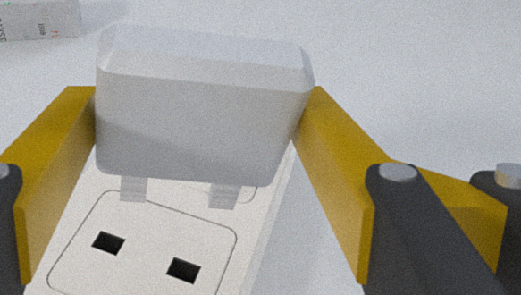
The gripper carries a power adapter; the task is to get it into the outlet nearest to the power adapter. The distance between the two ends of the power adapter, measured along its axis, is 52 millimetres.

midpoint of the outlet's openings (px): [145, 256]
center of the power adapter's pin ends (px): [176, 199]
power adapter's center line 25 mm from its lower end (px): [190, 137]
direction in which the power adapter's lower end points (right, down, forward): [-0.14, 0.70, 0.70]
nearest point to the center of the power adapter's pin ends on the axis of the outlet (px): [140, 215]
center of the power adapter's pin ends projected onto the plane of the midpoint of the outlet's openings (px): [178, 240]

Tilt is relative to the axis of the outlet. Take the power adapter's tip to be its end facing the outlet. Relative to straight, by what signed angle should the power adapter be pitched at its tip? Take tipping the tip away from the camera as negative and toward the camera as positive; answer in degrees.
+7°

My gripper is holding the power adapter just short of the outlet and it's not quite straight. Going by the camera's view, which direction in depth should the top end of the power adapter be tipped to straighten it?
Away from the camera

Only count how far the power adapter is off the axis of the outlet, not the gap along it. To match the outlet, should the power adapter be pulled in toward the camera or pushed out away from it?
Pulled in

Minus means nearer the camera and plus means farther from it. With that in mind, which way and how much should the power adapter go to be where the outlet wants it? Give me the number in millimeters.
-3.8 mm

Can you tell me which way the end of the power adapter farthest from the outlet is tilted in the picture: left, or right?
Right

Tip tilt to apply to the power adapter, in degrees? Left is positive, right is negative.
-7°

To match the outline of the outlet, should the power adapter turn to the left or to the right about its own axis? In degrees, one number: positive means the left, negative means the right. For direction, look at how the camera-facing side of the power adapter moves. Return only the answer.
+22

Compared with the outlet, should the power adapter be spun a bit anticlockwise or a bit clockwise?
clockwise
